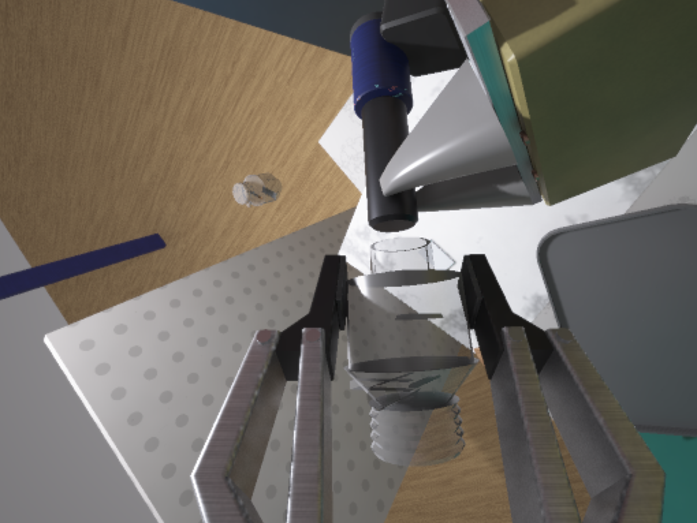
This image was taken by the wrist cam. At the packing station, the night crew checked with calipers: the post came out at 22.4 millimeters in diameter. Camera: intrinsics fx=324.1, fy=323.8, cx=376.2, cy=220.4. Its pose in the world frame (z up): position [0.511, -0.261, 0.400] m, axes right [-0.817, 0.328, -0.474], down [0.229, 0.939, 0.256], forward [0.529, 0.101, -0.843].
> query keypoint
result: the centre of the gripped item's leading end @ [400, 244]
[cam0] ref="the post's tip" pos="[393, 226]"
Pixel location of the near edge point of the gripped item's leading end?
[399, 236]
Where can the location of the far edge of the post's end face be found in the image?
[394, 232]
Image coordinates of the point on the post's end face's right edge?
[414, 224]
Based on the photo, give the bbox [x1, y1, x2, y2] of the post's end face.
[373, 220, 414, 232]
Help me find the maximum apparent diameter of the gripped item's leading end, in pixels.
62 px
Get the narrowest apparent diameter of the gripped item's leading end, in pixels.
15 px
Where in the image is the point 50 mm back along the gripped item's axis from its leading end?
[411, 371]
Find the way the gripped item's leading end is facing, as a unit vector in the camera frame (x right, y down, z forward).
[-0.06, -0.95, 0.31]
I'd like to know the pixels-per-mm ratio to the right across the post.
2.3
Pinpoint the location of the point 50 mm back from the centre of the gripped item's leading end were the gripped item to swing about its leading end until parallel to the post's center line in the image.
[411, 371]
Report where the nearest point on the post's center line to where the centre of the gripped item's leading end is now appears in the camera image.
[395, 245]
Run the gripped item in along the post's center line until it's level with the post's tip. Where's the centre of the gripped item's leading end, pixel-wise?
[398, 226]
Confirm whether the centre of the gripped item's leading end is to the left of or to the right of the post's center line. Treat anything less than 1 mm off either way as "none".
Right
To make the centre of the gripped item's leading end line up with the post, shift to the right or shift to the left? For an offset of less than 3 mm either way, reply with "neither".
neither
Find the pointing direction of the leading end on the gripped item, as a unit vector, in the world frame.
[0.00, -0.88, -0.48]
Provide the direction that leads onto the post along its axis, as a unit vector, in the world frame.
[0.00, -0.88, -0.47]
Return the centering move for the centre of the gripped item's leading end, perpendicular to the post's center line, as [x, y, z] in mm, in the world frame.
[1.8, -0.5, 0.9]
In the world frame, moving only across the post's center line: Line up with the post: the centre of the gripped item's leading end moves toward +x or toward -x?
+x
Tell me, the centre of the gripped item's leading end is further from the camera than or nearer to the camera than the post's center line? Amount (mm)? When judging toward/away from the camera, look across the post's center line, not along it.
0 mm
